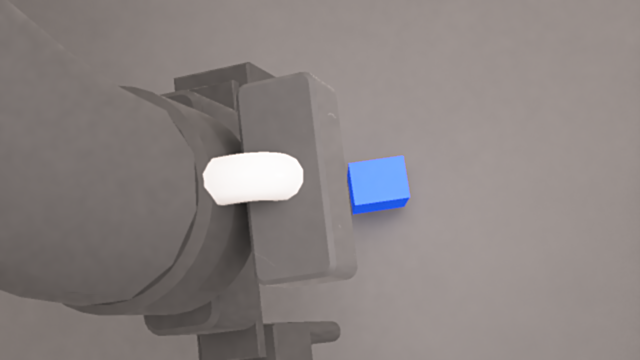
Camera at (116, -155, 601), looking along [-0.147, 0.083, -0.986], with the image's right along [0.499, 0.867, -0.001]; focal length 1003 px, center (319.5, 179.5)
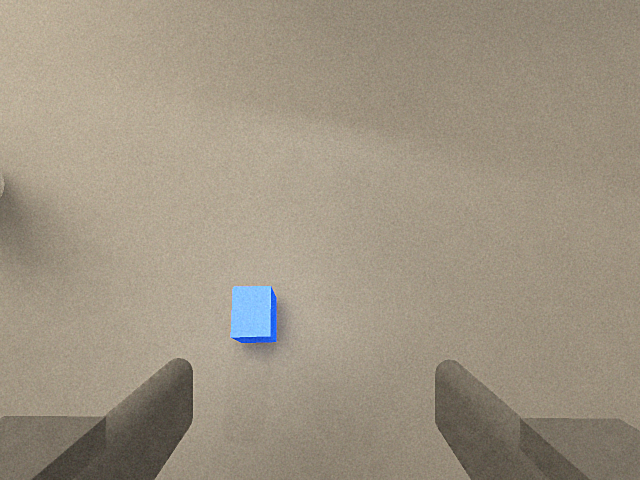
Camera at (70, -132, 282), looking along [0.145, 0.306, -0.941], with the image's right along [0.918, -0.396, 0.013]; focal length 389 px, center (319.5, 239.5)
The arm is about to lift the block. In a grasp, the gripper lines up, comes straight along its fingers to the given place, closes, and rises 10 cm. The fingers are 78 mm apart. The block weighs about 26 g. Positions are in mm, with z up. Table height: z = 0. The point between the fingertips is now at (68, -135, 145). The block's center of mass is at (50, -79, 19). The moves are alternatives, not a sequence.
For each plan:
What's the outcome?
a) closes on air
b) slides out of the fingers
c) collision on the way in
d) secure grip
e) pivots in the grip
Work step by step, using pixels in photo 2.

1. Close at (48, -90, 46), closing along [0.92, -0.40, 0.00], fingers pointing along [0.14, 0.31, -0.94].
Open fingertips: (186, 326) and (317, 327)
Their height above the table: 46 mm
Way in: clear.
Between the pads: nothing. They close 6 mm short of it.
Answer: a

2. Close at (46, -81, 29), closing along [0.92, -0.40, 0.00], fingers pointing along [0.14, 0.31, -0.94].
Open fingertips: (188, 318) and (310, 319)
Their height above the table: 29 mm
Way in: clear.
The fingers overlap it by 13 mm from their tips.
Width at the pads: 24 mm
Once gripped, the pads press on it head-on.
Weight: about 26 g
Center of mass: (255, 315)
The pads can hold that.
Answer: d

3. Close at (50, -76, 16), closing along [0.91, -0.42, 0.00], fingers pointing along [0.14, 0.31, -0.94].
Open fingertips: (197, 310) and (312, 313)
Their height above the table: 16 mm
Way in: clear.
The fingers overlap it by 28 mm from their tips.
Width at the pads: 24 mm
Once gripped, the pads press on it head-on.
Weight: about 26 g
Center of mass: (255, 315)
The pads can hold that.
Answer: d

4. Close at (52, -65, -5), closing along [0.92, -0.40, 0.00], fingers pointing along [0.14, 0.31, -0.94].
Open fingertips: (203, 302) and (309, 302)
Their height above the table: -5 mm
Way in: a finger hits the table at (193, 318).
Answer: c

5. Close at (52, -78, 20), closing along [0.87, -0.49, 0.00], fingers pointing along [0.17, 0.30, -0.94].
Open fingertips: (200, 307) and (315, 320)
Their height above the table: 20 mm
Way in: clear.
The fingers overlap it by 24 mm from their tips.
Width at the pads: 26 mm
Once gripped, the pads press on it head-on.
Weight: about 26 g
Center of mass: (255, 315)
The pads can hold that.
Answer: d

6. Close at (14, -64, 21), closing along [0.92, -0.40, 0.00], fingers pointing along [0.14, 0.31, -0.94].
Open fingertips: (137, 315) and (256, 315)
Their height above the table: 21 mm
Way in: a finger hits the block at (253, 336).
Answer: c
